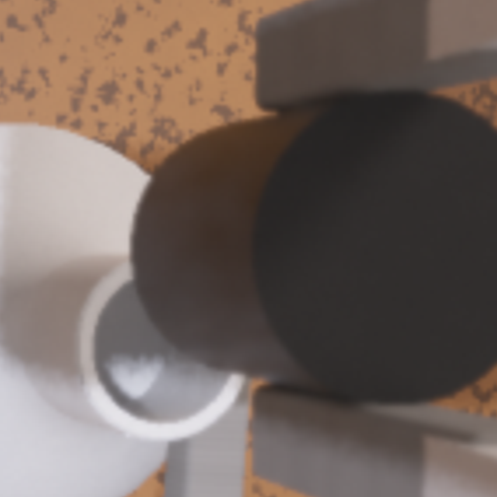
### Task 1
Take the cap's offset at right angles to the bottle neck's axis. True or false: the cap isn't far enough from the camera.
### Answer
True

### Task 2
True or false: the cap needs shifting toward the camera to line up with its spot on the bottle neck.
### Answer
False

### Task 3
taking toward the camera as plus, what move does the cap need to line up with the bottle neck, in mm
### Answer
-1.0 mm

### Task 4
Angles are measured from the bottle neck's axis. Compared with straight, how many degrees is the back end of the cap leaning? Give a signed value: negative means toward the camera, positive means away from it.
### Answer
-4°

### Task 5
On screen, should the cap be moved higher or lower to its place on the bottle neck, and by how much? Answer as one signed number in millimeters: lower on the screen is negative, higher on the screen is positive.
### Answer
-10.6 mm

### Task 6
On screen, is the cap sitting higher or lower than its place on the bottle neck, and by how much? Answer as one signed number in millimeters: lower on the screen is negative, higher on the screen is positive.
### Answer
+10.6 mm
